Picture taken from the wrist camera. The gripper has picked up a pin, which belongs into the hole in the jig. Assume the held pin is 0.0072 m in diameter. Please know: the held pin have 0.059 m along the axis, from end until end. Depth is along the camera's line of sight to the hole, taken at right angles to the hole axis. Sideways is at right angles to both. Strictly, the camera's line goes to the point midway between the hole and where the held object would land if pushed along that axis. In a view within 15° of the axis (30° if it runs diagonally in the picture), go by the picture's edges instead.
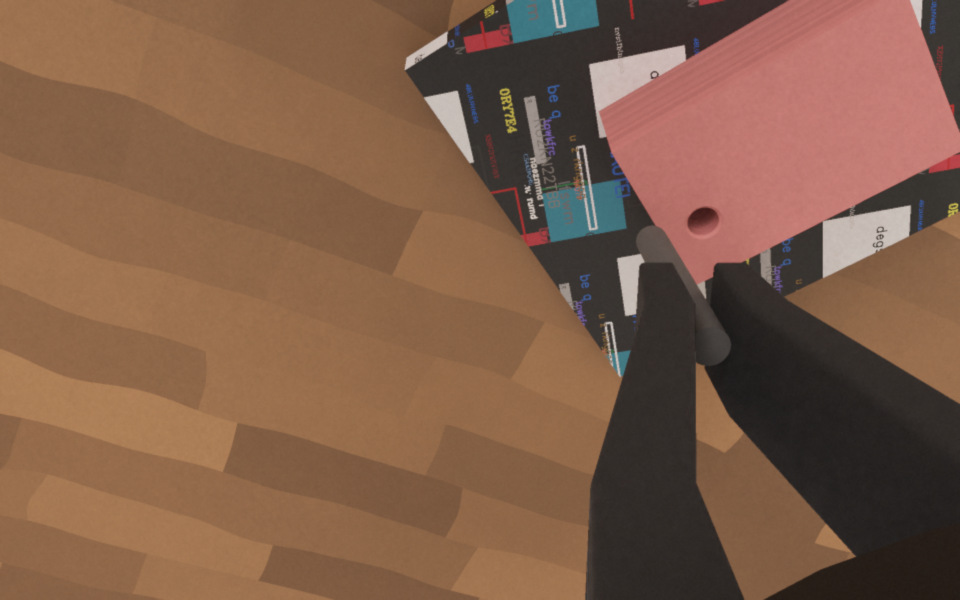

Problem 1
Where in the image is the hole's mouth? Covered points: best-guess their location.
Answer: [703, 222]
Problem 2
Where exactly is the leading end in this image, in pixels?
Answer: [651, 240]
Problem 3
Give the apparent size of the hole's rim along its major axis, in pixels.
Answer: 33
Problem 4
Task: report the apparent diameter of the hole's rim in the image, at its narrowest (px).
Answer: 27
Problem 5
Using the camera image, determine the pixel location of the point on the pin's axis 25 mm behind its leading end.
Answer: [672, 278]
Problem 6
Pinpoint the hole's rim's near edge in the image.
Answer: [699, 210]
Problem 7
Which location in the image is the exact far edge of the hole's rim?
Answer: [708, 235]
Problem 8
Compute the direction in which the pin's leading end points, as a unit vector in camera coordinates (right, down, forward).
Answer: [0.00, -0.36, 0.93]
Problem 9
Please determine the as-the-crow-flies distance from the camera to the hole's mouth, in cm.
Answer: 22.2 cm
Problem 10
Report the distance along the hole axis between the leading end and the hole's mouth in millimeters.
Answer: 5.5 mm
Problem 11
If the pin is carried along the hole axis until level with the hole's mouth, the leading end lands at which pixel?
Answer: [647, 228]
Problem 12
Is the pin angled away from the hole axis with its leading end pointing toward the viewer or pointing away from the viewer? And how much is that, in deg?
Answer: 11° away
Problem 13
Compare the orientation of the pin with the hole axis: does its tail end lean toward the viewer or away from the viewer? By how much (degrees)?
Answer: 11° toward
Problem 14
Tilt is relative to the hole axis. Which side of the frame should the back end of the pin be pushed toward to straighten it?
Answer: Left
